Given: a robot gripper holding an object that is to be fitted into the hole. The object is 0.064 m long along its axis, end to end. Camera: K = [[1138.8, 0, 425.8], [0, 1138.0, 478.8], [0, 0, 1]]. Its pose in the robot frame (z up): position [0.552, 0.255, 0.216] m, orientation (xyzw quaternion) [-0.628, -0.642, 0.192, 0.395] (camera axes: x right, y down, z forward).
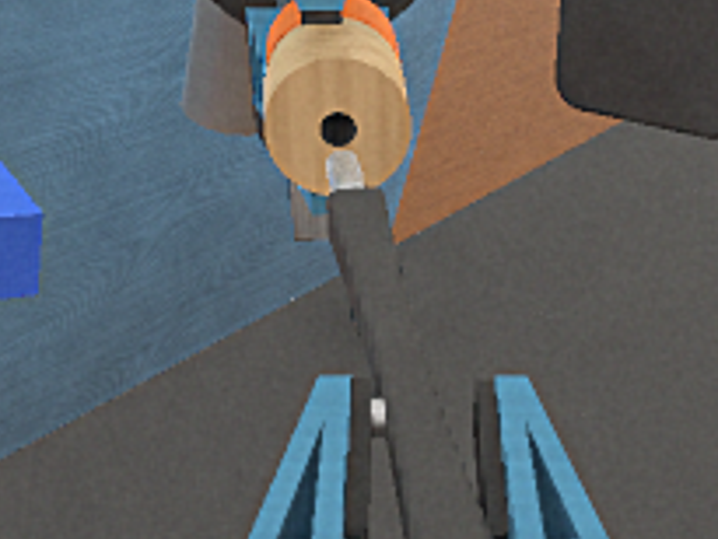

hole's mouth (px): [338, 129]
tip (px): [342, 164]
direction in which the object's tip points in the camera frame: [-0.18, -0.67, 0.72]
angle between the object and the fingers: 10°
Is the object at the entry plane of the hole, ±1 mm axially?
no
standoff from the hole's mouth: 14 mm
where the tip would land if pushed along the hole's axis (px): [337, 107]
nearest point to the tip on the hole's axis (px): [343, 187]
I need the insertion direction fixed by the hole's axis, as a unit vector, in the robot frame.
[-1.00, 0.00, 0.03]
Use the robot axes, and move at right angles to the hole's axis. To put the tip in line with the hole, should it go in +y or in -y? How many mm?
+y, 1 mm
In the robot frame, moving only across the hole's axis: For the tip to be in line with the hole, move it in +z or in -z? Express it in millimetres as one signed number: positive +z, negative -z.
-3
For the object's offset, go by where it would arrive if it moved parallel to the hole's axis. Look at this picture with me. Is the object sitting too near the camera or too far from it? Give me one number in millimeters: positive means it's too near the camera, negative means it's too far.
+3 mm
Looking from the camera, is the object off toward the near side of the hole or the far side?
Near side
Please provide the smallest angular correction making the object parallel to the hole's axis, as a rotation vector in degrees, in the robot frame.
[0, 1, -5]
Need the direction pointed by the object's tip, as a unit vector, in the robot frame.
[-1.00, -0.09, 0.00]
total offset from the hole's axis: 3 mm
